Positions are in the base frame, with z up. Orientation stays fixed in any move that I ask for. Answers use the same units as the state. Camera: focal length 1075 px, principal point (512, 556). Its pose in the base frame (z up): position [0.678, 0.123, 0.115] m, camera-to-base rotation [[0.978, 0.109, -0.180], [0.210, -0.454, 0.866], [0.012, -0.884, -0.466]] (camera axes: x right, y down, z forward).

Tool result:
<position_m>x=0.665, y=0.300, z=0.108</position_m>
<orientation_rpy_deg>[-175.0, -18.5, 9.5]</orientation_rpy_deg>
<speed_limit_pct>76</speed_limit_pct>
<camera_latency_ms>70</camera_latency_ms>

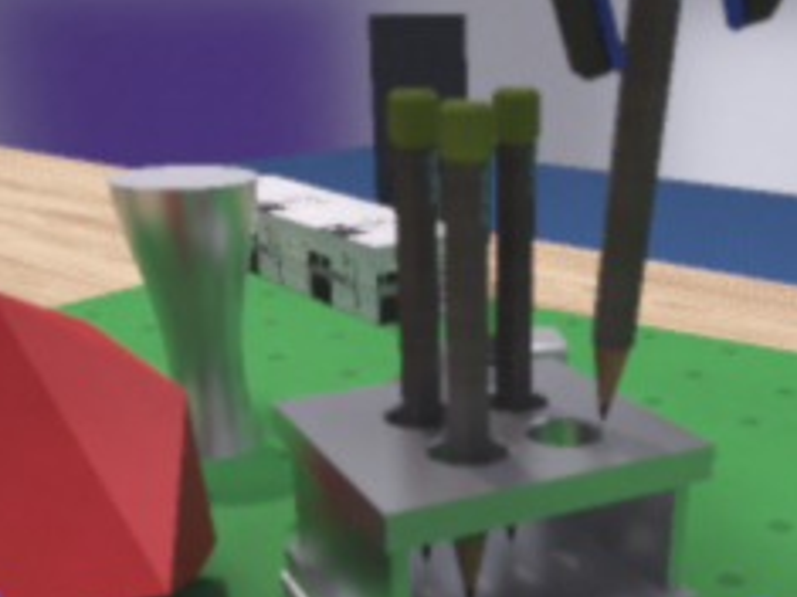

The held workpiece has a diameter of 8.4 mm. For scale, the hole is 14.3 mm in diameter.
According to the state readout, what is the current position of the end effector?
x=0.665, y=0.300, z=0.108

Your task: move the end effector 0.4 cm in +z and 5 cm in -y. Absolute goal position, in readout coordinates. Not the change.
x=0.665, y=0.250, z=0.112
